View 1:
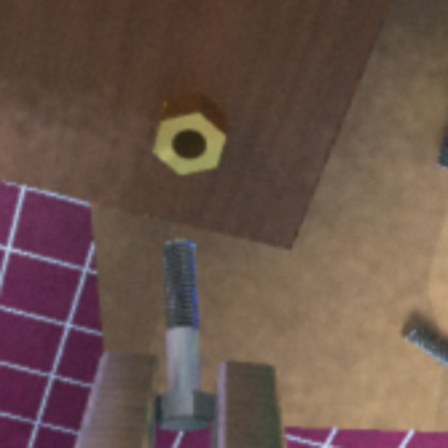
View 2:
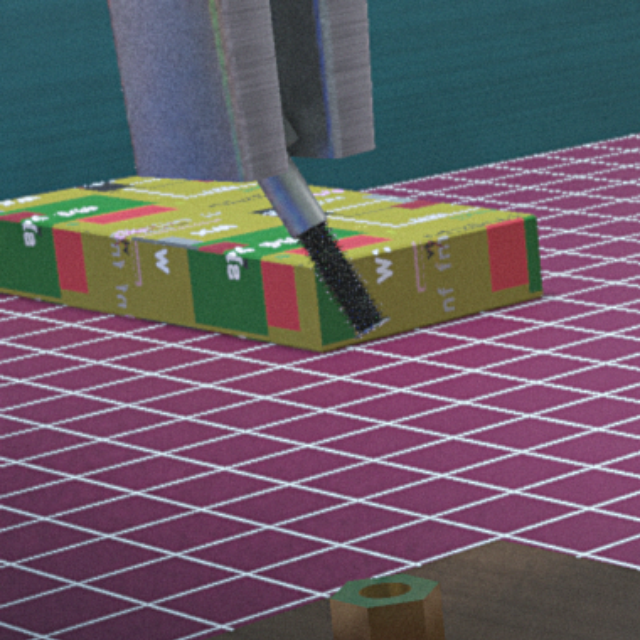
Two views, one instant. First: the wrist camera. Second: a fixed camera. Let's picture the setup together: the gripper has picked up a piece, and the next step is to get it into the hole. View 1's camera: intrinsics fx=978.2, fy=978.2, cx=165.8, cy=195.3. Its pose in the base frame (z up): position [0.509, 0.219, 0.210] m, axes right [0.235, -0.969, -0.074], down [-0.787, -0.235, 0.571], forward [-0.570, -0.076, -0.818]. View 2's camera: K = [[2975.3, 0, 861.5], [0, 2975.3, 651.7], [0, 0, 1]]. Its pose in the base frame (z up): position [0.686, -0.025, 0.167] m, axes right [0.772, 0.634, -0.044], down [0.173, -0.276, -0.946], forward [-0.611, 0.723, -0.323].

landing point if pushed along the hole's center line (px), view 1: [190, 134]
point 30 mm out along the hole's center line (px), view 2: [360, 350]

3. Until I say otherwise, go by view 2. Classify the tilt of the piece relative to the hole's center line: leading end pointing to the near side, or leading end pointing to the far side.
near side

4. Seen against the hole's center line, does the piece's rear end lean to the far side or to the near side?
far side
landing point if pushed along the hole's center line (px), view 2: [399, 592]

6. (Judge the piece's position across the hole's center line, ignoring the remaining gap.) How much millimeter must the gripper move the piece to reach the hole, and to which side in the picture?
1.7 mm to the left

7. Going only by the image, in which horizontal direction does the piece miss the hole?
Rightward
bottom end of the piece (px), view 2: [373, 329]

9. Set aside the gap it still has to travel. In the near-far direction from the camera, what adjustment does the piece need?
Move it farther from the camera.

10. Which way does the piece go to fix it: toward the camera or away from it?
Away from the camera, 1.5 mm.

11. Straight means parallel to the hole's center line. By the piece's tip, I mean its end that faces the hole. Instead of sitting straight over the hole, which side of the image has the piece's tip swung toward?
Right

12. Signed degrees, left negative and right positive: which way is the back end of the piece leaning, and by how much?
-26°
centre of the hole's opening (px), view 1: [189, 144]
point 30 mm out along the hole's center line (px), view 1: [178, 246]
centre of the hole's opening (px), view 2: [385, 590]
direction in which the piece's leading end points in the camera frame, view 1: [-0.03, -0.90, 0.44]
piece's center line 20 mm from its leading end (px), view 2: [281, 182]
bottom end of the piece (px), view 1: [179, 245]
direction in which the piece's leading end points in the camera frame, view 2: [0.51, 0.85, 0.16]
